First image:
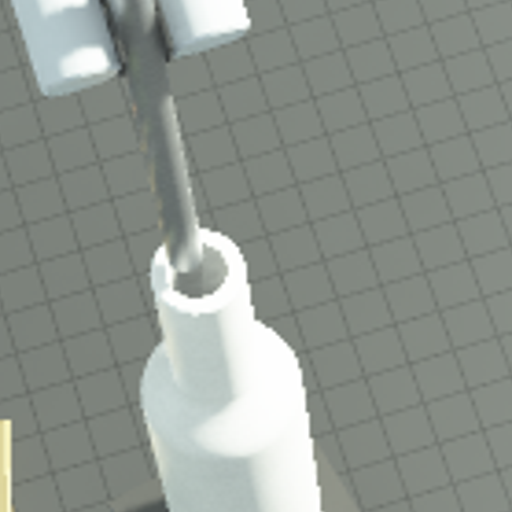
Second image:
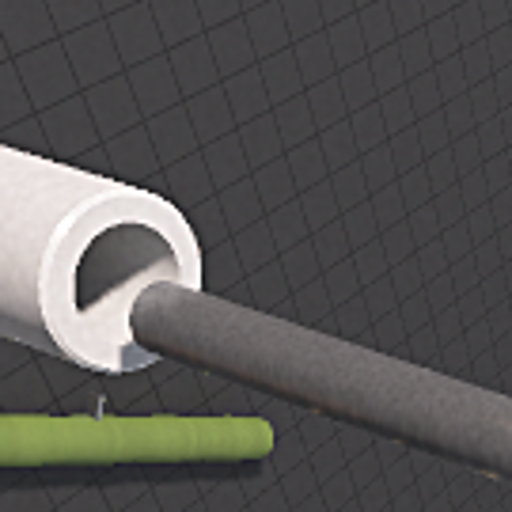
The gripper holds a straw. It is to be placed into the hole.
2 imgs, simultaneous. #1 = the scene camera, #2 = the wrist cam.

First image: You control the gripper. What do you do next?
It's lined up and straight, so guide it straight in.

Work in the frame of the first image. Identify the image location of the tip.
[184, 255]

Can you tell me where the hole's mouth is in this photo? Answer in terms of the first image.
[196, 270]

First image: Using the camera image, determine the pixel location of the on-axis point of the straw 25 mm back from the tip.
[166, 169]

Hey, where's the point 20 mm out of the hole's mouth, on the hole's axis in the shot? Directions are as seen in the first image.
[183, 203]

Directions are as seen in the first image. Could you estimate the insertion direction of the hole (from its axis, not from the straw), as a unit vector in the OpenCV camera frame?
[0.05, 0.40, 0.91]

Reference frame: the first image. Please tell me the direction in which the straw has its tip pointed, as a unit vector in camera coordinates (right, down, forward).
[0.05, 0.40, 0.92]

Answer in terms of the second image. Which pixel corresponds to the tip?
[161, 317]

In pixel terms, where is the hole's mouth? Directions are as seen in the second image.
[128, 284]

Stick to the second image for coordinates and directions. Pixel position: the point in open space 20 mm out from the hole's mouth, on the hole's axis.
[336, 356]

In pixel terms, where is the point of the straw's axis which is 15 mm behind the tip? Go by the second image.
[317, 372]

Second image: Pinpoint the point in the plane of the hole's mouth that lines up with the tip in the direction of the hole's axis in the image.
[124, 304]

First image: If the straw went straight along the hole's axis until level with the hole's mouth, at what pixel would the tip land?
[187, 267]

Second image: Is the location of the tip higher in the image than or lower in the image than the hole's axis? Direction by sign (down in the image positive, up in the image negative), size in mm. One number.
+1.5

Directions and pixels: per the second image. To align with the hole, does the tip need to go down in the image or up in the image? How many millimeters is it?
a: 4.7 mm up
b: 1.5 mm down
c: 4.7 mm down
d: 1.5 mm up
d

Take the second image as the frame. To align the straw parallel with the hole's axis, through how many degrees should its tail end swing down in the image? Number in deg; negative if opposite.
0

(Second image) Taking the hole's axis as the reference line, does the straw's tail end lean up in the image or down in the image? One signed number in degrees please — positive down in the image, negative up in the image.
0
